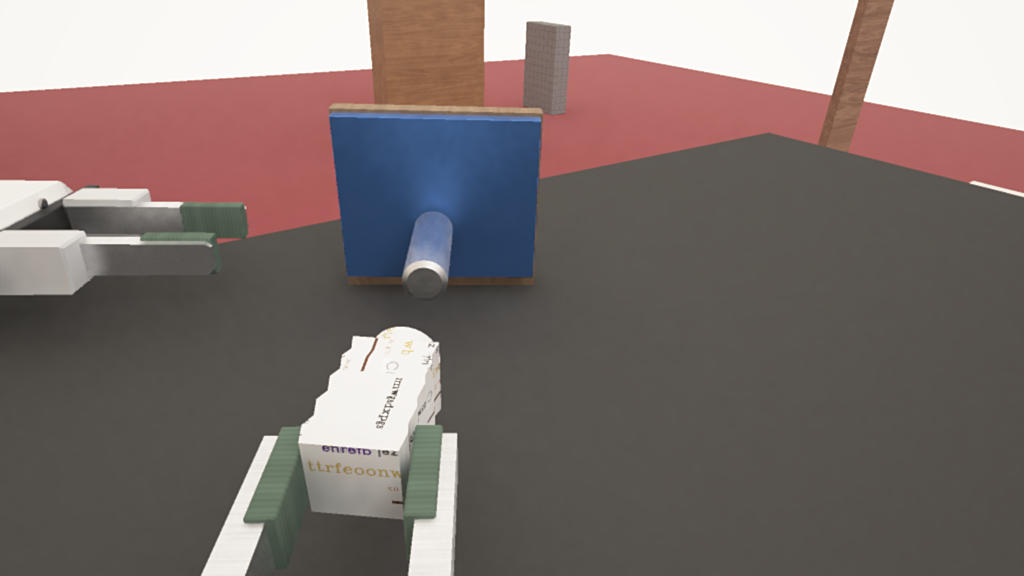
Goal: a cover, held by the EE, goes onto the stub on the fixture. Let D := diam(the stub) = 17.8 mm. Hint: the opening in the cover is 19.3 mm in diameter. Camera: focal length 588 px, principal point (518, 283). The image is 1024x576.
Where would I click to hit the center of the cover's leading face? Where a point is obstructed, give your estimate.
(405, 355)

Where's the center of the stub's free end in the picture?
(424, 283)

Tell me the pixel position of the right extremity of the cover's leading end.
(439, 363)

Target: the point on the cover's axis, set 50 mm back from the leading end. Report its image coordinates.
(355, 477)

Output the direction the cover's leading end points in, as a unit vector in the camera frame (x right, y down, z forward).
[0.07, -0.48, 0.88]

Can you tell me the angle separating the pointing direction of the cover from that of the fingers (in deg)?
7.7°

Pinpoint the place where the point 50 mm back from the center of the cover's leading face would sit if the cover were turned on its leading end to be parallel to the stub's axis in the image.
(383, 477)

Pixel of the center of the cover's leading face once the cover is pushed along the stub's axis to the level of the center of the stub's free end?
(419, 280)

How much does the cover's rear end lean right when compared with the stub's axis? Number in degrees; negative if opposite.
-7.5

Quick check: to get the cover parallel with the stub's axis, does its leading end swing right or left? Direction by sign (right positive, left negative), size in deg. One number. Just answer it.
-7.5

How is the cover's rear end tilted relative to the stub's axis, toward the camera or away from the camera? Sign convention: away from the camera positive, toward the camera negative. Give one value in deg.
1.8

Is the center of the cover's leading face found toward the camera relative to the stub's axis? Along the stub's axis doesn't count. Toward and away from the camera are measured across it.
yes

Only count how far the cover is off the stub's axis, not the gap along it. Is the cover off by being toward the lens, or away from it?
Toward the lens, 0.8 mm.
